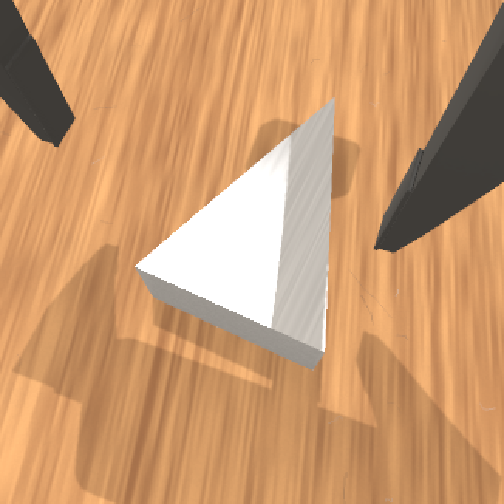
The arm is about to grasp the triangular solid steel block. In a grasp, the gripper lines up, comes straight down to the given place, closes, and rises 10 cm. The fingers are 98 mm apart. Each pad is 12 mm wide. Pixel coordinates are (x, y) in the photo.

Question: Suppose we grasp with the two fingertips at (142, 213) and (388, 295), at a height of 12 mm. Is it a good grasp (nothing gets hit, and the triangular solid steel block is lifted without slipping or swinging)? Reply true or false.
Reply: true
